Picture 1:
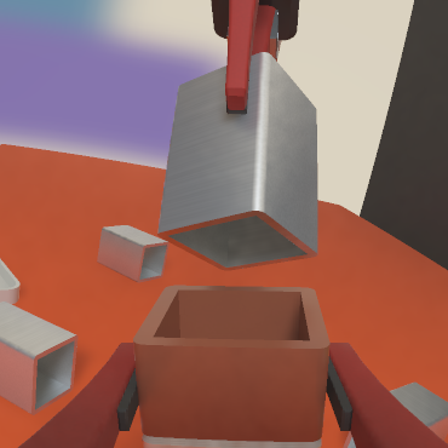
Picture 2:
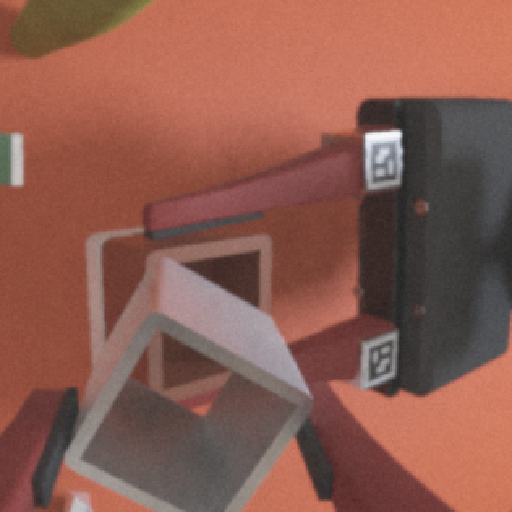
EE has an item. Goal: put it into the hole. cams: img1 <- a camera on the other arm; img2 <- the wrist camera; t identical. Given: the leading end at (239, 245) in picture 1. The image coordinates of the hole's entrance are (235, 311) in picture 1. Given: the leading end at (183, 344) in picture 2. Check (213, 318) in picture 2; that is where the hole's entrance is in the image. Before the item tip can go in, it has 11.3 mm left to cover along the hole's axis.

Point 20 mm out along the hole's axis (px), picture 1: (235, 222)
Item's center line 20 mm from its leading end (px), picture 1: (243, 174)
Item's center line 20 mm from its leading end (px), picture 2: (184, 376)
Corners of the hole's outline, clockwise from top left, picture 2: (160, 266), (260, 249), (258, 362), (162, 390)
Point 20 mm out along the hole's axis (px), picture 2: (267, 339)
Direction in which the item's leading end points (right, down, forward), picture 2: [0.00, -0.25, 0.97]
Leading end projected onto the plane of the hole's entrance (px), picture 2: (155, 331)
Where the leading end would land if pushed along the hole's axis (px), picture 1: (239, 288)
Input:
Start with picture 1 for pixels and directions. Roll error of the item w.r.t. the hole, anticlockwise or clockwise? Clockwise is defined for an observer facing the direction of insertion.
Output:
Clockwise
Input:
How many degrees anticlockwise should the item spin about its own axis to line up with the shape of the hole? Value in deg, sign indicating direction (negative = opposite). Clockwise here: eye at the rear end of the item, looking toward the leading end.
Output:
31.5
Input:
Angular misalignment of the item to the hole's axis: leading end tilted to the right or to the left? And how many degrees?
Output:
3.5° left
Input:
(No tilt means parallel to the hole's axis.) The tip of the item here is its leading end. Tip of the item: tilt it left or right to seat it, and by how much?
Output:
Right by 3.5°
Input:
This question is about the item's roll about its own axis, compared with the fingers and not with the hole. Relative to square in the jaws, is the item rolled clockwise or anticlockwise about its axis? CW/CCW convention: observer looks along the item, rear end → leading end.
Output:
Clockwise
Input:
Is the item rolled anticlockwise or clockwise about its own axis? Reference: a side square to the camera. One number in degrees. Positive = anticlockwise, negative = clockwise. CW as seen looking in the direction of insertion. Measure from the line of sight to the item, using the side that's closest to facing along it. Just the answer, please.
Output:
-34.8
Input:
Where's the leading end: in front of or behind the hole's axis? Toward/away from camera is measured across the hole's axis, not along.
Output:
Behind
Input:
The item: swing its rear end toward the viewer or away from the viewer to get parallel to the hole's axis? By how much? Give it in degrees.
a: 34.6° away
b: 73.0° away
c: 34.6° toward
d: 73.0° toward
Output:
c
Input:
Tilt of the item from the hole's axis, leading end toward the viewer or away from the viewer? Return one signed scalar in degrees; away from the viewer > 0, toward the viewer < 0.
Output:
-34.6
